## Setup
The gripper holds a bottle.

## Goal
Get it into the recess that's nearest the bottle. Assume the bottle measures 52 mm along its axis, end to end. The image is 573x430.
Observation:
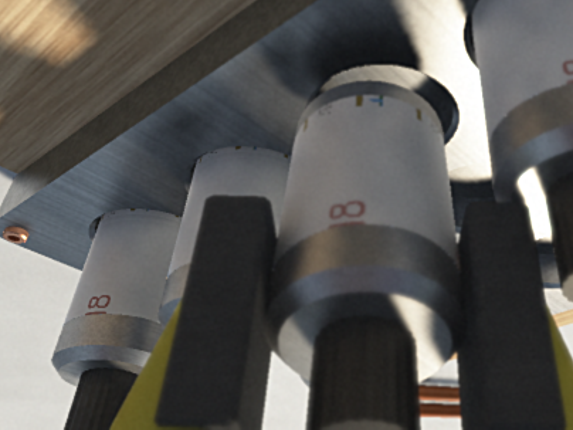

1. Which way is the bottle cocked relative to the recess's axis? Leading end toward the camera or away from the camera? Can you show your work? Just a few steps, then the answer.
Leading end at (369, 133)
30 mm back along its center line: (366, 277)
If it were straight, that would be at (364, 302)
The difference has a component of 20.4 px toward the camera
At about 3.33 px/mm, that's 20.4 / 3.33 = 6.1 mm
Its tail end leans asin(6.1 / 30) = 12° that way, so its leading end points away from the camera
Answer: away
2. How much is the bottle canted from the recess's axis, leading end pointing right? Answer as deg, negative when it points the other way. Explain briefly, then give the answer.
Leading end at (369, 133)
30 mm back along its center line: (366, 277)
If it were straight, that would be at (364, 302)
The difference has a component of 1.8 px right
At about 7.39 px/mm, that's 1.8 / 7.39 = 0.2 mm
Its tail end leans asin(0.2 / 30) = 0° that way
Answer: 0
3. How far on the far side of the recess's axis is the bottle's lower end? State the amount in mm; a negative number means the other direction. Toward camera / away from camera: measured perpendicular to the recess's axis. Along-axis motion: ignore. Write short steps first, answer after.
Leading end at (369, 133), recess at (382, 120)
Gap along the axis ≈ 6.7 mm
Pushed straight in, it lands at (370, 104)
Its miss has a component of 15.7 px toward the camera
Scale that way ≈ 3.64 px/mm
Offset = 15.7 / 3.64 = 4.3 mm
Answer: -4.3
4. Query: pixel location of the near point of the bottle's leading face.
(370, 83)
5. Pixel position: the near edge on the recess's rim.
(384, 69)
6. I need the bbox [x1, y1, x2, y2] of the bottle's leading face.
[309, 83, 430, 177]
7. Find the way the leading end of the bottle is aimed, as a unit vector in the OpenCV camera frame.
[-0.01, -0.58, 0.81]
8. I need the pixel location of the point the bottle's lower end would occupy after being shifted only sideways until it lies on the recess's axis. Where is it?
(382, 149)
